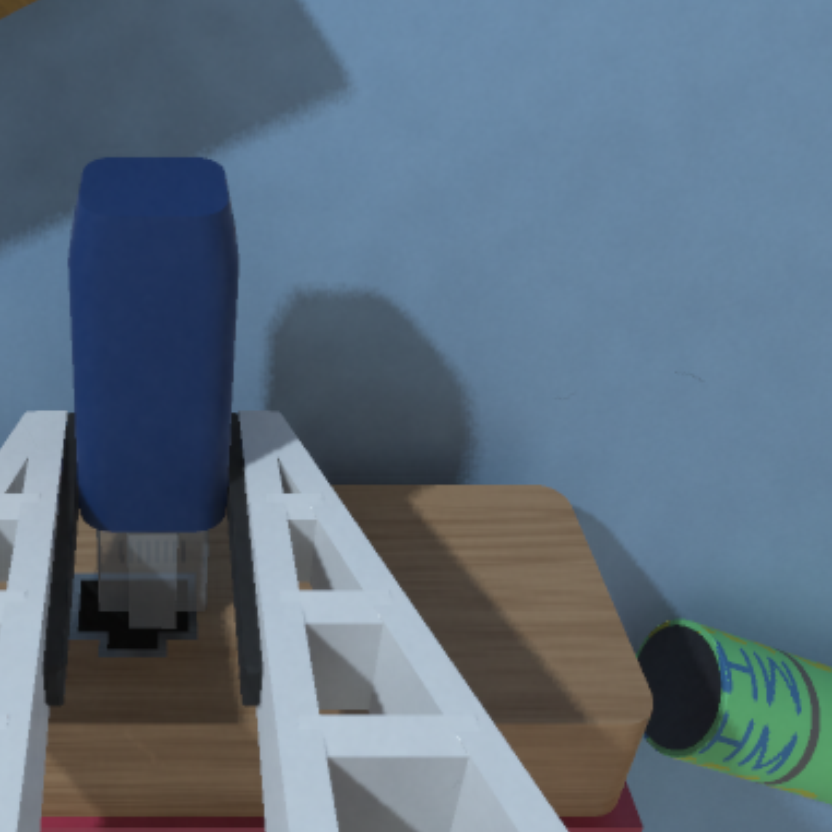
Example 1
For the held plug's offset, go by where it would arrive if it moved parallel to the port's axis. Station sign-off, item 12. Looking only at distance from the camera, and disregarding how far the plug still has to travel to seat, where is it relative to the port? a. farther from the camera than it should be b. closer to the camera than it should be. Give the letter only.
a
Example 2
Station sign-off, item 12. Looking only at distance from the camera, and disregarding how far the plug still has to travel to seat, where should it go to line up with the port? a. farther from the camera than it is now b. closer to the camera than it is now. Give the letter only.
b
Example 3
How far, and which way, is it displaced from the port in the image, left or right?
2 mm right
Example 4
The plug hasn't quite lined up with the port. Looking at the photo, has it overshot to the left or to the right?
It has overshot to the right.
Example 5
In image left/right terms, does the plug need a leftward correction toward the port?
Yes
